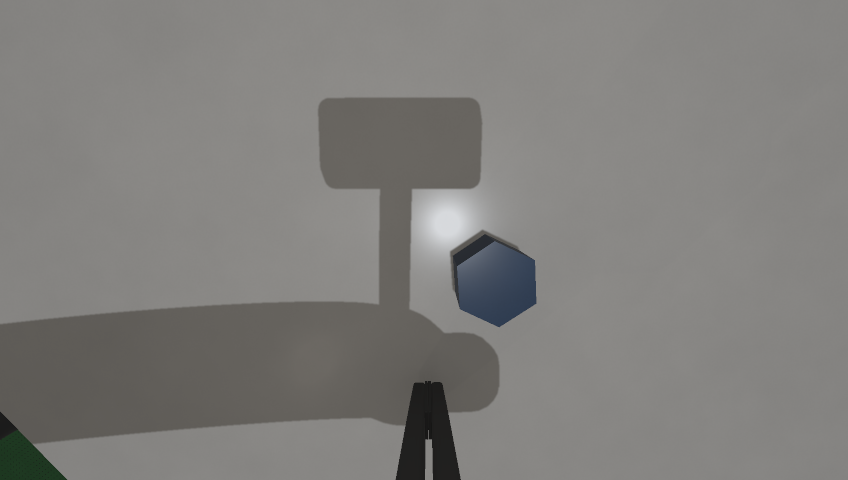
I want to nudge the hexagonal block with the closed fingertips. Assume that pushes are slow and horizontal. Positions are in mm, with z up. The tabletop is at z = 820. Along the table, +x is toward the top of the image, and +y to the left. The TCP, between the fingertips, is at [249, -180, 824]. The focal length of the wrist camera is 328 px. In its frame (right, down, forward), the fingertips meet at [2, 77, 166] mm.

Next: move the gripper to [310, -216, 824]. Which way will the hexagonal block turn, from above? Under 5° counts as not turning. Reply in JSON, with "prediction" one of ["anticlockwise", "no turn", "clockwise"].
{"prediction": "anticlockwise"}

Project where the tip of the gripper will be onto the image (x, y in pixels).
[504, 275]
